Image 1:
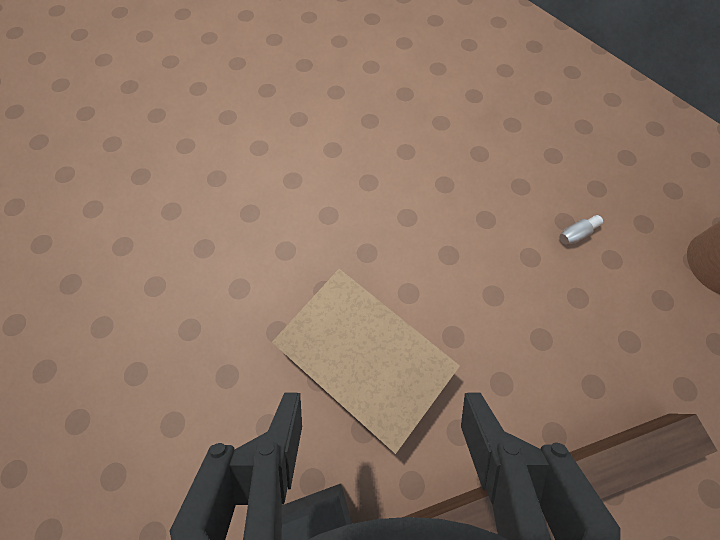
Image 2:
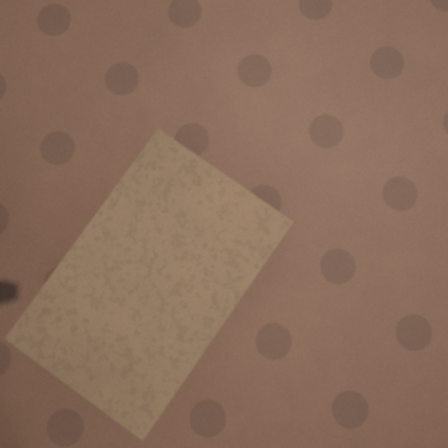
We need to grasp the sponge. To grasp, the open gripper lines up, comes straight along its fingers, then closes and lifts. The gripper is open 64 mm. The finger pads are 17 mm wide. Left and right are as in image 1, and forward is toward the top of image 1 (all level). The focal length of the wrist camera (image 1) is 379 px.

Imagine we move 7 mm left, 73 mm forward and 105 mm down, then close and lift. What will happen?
A finger hits the sponge on the way in.

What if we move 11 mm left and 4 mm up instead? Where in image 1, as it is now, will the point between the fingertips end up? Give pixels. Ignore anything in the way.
[355, 410]

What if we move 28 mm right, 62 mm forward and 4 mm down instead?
[439, 266]

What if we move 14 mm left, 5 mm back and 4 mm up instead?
[347, 422]

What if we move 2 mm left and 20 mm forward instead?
[375, 358]

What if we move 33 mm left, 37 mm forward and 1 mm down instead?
[304, 317]

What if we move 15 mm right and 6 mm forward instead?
[419, 393]

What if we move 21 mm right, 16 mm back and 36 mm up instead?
[460, 468]
